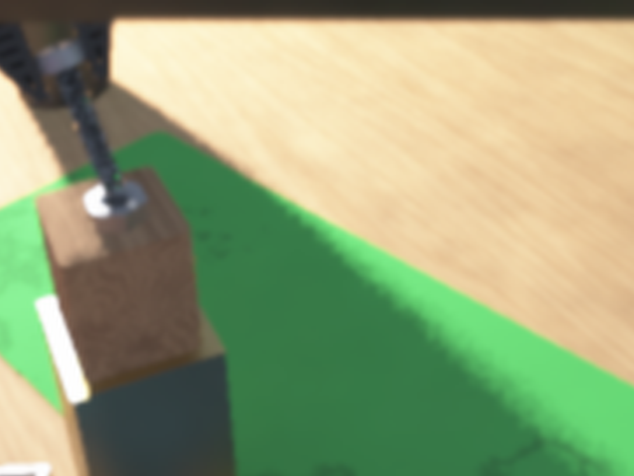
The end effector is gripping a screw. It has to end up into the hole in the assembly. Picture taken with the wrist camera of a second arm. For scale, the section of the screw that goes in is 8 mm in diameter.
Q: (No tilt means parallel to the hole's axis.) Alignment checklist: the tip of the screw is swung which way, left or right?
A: right
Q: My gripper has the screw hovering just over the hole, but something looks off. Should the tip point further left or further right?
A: Further left.
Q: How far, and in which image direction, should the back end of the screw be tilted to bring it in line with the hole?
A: 13° to the right
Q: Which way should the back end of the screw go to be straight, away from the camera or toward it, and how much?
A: Toward the camera, 17 degrees.
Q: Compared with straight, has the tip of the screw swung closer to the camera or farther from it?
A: closer
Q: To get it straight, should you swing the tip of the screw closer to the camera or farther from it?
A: farther
